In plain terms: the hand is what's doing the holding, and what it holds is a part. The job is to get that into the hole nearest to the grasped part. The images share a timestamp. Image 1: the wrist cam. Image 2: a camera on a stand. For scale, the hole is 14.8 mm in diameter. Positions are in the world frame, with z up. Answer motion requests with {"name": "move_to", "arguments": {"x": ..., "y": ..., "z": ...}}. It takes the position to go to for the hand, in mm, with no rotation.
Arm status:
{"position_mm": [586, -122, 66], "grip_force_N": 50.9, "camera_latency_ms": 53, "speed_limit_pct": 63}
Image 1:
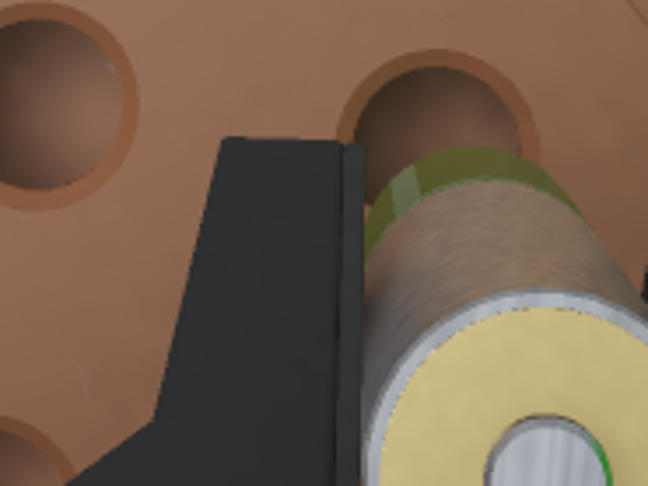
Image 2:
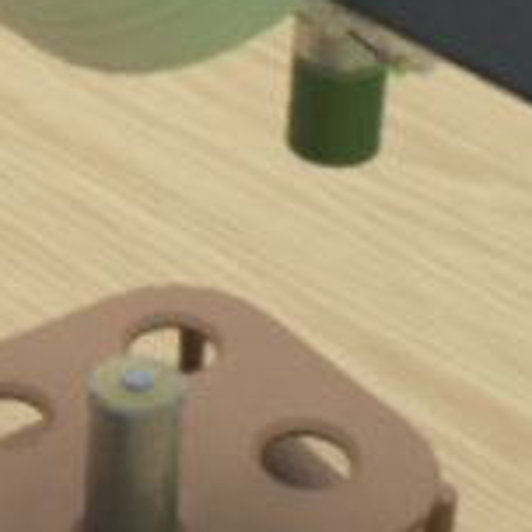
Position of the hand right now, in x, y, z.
[586, -122, 66]
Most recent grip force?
50.9 N
